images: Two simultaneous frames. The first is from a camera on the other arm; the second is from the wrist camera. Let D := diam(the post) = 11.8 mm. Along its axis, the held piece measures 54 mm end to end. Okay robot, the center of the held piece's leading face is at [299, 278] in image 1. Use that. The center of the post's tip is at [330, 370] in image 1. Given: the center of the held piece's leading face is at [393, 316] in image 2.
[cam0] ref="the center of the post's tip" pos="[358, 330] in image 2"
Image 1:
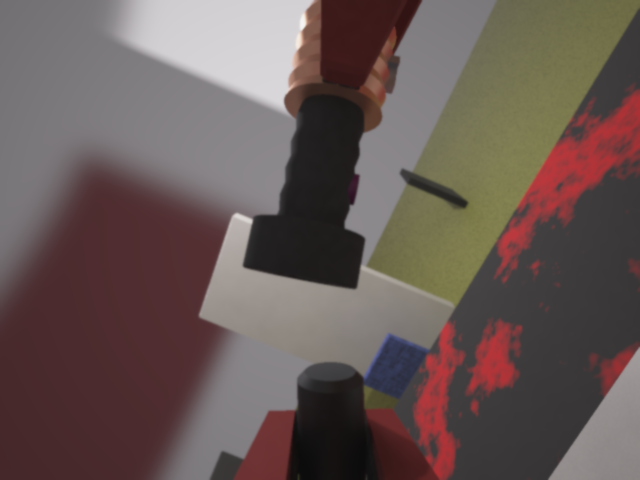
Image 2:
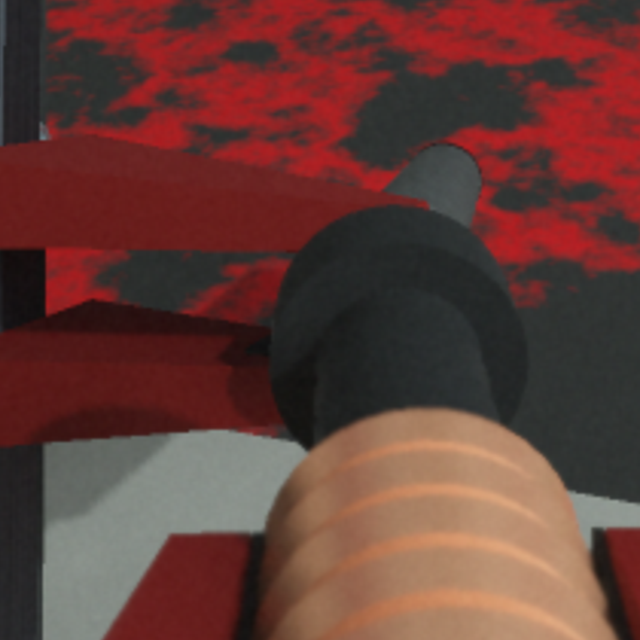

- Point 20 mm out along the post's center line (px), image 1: [327, 257]
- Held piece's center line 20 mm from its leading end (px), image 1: [319, 179]
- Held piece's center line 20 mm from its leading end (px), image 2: [406, 433]
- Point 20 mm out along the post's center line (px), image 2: [326, 386]
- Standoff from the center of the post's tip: 15.7 mm
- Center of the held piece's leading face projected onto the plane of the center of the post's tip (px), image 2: [409, 281]
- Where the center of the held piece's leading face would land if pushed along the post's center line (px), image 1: [301, 360]

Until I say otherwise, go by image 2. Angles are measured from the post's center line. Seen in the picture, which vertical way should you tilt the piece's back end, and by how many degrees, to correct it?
Up, 12°

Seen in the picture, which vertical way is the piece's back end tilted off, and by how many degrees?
Down, 12°

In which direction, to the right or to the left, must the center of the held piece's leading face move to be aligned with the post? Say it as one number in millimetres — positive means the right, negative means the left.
-5.6

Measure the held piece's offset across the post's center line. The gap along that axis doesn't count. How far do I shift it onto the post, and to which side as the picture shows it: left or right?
5.6 mm to the left

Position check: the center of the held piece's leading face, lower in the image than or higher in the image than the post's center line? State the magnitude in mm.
5.3 mm higher
